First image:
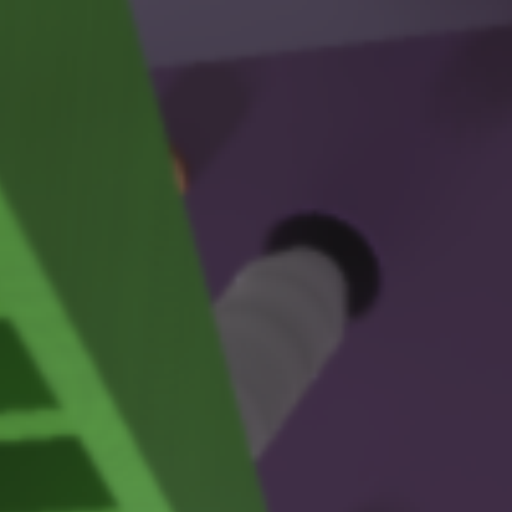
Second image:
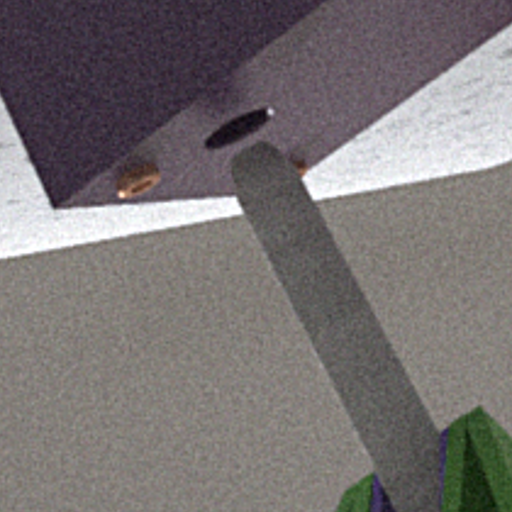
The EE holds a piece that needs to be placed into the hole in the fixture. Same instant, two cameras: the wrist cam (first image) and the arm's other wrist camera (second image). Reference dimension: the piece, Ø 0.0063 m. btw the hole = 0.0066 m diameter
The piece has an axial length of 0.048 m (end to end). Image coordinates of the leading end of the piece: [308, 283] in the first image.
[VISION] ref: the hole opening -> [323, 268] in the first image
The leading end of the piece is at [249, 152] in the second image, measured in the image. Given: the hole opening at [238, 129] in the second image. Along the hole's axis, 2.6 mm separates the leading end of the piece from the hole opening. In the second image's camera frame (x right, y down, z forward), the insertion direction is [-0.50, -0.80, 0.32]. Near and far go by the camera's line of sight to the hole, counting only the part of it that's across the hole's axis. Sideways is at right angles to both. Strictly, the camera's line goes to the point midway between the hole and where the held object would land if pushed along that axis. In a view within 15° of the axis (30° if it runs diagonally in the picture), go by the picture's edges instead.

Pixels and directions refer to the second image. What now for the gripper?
It's lined up and straight, so push it straight in.
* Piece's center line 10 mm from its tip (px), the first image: [252, 358]
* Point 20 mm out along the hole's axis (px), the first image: [208, 421]
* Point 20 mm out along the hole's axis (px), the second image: [338, 319]
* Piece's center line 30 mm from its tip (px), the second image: [406, 450]
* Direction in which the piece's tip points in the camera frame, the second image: [-0.50, -0.81, 0.32]
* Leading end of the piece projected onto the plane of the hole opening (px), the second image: [237, 129]
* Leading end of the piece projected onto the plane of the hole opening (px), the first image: [322, 265]
